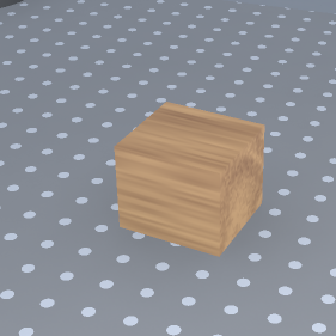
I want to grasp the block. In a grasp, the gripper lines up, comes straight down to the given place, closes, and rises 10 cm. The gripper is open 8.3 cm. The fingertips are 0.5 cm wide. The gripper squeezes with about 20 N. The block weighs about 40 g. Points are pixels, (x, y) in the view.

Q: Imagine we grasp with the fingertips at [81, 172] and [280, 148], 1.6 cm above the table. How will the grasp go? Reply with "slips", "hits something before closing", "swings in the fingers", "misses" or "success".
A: slips
